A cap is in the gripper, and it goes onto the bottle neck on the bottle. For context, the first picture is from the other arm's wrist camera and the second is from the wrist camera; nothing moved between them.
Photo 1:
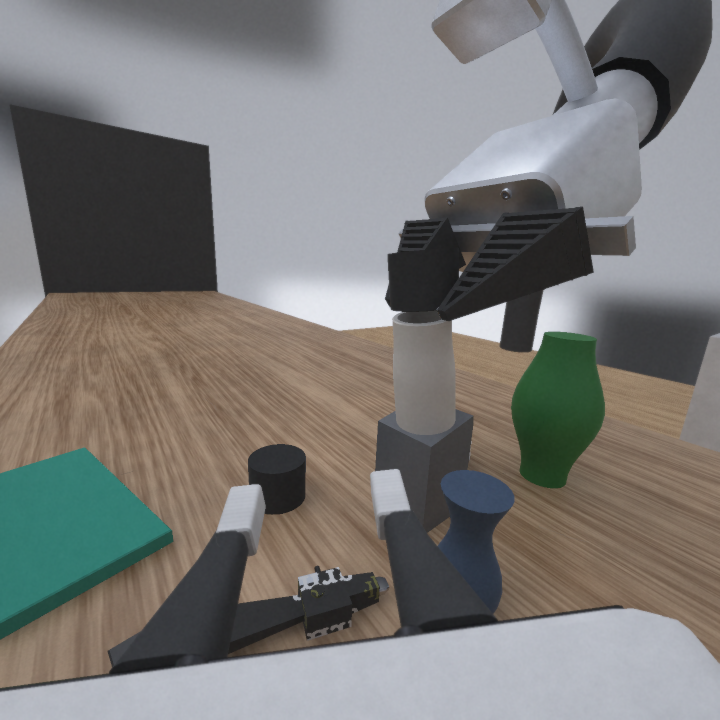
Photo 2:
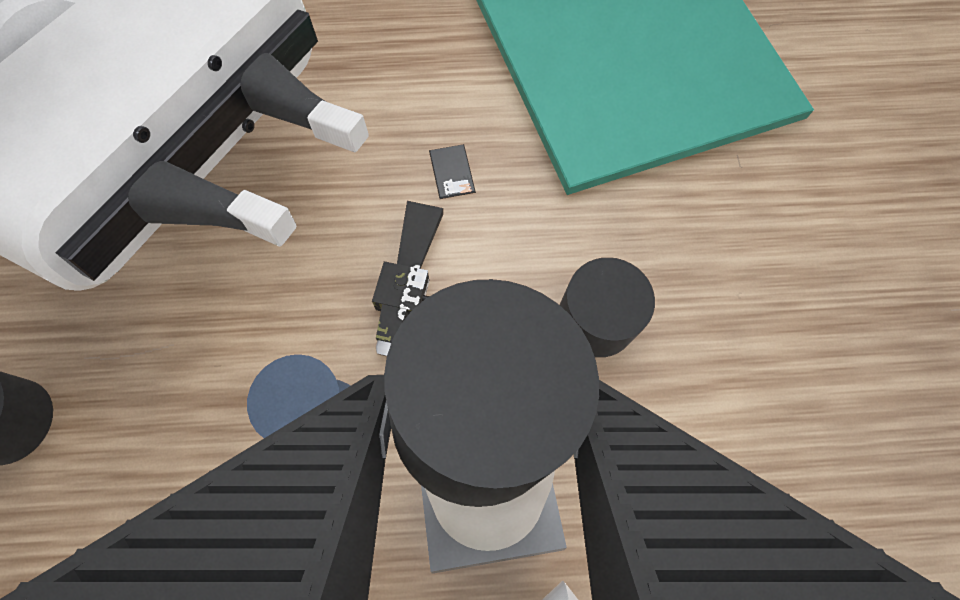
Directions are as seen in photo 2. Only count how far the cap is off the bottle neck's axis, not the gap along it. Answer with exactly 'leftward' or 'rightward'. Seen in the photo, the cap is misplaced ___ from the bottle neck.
leftward
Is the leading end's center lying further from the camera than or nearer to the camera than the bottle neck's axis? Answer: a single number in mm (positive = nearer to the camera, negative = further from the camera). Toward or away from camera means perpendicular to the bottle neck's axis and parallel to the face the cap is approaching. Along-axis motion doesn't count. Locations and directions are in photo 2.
0.2
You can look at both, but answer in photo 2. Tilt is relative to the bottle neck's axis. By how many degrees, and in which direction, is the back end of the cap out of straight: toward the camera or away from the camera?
5°, toward the camera
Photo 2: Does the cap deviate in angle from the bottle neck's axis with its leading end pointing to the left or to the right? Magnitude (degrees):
6 degrees left
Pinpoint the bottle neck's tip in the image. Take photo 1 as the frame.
[421, 316]
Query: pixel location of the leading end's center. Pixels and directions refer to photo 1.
[424, 307]
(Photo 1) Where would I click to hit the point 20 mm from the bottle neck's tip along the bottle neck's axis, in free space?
[420, 275]
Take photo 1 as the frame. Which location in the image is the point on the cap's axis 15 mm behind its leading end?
[423, 275]
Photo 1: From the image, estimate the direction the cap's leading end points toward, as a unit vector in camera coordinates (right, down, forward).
[0.08, 0.97, 0.24]
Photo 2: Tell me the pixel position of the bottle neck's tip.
[487, 423]
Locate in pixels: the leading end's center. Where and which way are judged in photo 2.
[477, 416]
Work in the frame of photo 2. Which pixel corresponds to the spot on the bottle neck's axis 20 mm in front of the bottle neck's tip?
[487, 385]
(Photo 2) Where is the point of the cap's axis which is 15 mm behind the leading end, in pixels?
[485, 395]
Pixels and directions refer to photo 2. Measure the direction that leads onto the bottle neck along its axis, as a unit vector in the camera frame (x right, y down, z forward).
[0.01, 0.50, 0.87]
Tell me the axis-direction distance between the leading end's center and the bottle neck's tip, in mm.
4.7
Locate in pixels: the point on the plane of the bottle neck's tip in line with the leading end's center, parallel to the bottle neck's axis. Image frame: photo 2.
[477, 424]
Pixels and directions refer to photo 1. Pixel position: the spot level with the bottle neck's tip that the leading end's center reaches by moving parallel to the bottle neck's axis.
[424, 316]
